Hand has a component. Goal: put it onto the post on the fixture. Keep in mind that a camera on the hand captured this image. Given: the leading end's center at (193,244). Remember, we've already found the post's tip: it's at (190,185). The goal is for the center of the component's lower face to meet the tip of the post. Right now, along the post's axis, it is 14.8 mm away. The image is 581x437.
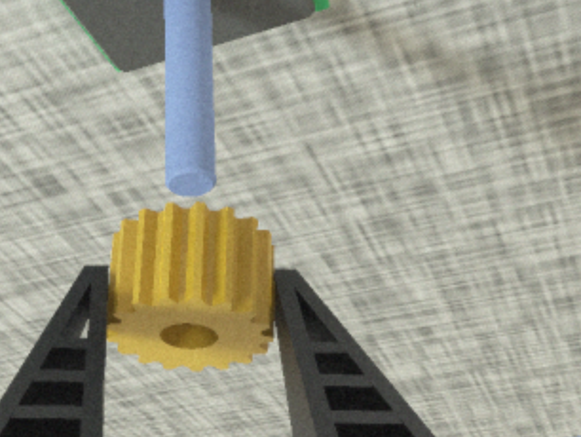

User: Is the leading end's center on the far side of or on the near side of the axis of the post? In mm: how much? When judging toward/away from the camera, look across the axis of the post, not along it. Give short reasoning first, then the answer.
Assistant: Leading end at (193,244), post at (190,185)
Gap along the axis ≈ 14.8 mm
Pushed straight on, it lands at (191,168)
Its miss has a component of 16.8 px to the near side
Scale that way ≈ 3.25 px/mm
Offset = 16.8 / 3.25 = 5.2 mm
Answer: near side, 5.2 mm

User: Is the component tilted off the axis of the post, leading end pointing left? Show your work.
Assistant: Leading end at (193,244)
10 mm back along its center line: (190,299)
If it were straight, that would be at (194,299)
The difference has a component of 3.5 px left
At about 6.37 px/mm, that's 3.5 / 6.37 = 0.5 mm
Its tail end leans asin(0.5 / 10) = 3° that way, so its leading end points right
Answer: no
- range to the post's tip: 20.8 cm
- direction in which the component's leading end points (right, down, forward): [0.06, -0.85, 0.52]
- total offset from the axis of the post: 5.2 mm
